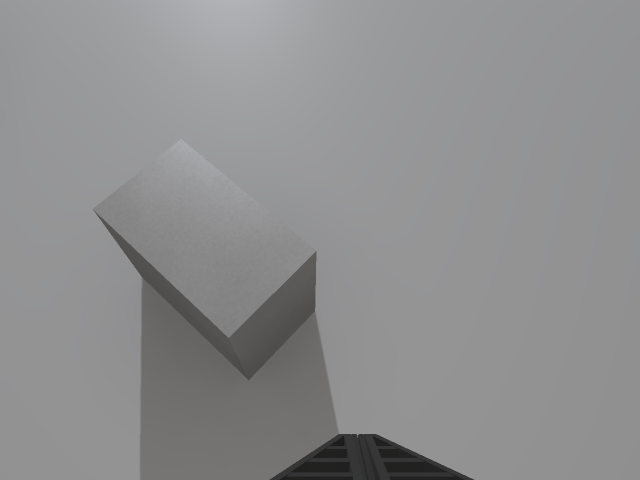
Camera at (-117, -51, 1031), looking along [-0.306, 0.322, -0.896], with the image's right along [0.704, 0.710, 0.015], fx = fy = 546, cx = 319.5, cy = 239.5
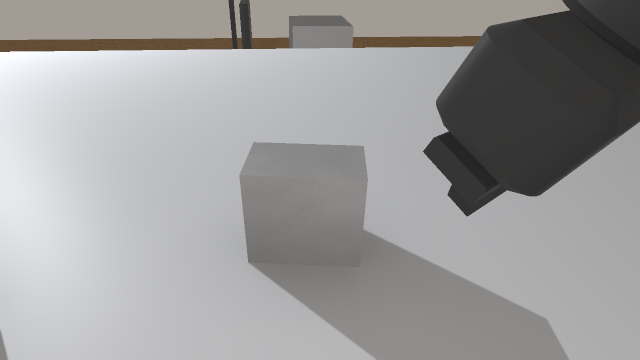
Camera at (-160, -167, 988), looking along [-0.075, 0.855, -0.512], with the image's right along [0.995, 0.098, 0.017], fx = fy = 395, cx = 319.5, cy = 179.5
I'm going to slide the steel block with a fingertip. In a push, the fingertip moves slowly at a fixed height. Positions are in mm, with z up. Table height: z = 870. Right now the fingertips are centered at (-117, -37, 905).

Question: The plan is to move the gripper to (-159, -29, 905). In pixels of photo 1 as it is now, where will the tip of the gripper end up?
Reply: (254, 300)

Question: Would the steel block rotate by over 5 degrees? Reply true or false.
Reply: false
